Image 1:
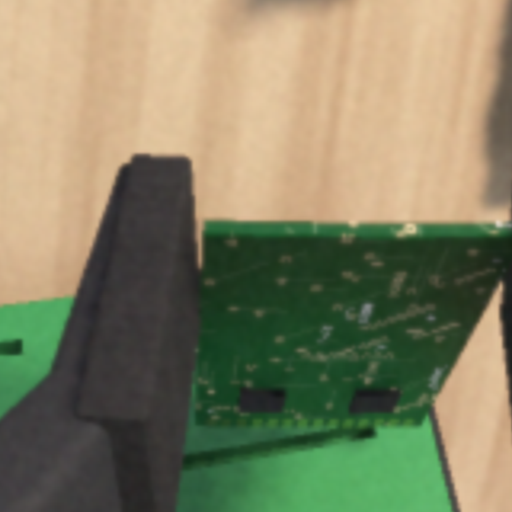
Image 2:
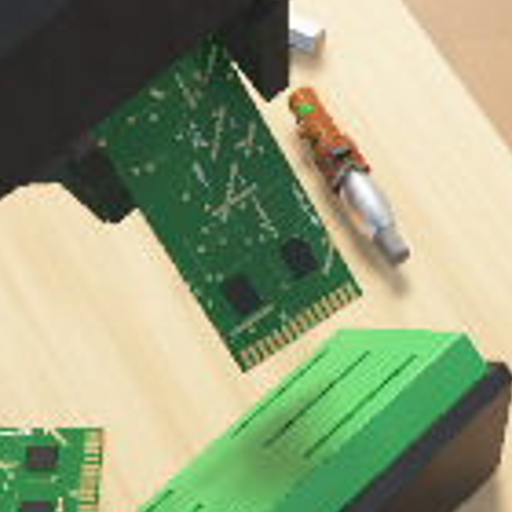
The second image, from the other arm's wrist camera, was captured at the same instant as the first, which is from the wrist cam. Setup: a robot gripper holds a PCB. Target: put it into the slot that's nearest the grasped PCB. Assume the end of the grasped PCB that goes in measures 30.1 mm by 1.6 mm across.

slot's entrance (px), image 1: [268, 448]
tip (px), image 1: [308, 422]
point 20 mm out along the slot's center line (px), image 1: [262, 411]
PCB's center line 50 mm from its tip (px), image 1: [351, 280]
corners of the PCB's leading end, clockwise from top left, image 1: [194, 415], [419, 416], [420, 427], [194, 426]
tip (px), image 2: [303, 333]
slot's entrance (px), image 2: [317, 398]
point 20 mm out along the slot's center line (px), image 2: [260, 322]
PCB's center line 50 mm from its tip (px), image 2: [167, 108]
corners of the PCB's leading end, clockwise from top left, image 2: [242, 373], [361, 294], [364, 294], [243, 374]
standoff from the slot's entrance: 12.5 mm
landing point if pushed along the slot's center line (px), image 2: [338, 380]
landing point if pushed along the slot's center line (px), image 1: [309, 445]
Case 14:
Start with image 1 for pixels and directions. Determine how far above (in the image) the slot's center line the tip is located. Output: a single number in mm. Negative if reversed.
0.4
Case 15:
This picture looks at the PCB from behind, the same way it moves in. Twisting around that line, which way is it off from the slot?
Clockwise.
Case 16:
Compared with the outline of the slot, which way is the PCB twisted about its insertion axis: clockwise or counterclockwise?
It's twisted clockwise.
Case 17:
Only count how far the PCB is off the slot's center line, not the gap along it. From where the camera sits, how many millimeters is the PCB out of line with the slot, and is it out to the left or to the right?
5.7 mm, to the right
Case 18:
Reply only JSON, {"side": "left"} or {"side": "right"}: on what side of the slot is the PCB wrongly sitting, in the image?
{"side": "right"}
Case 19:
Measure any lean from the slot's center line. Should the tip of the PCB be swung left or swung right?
It should be swung right.
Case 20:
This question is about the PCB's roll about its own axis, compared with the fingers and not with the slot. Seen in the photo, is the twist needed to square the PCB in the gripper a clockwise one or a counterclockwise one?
It's a clockwise twist.
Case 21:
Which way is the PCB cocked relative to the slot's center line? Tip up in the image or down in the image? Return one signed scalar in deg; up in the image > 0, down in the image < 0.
-1
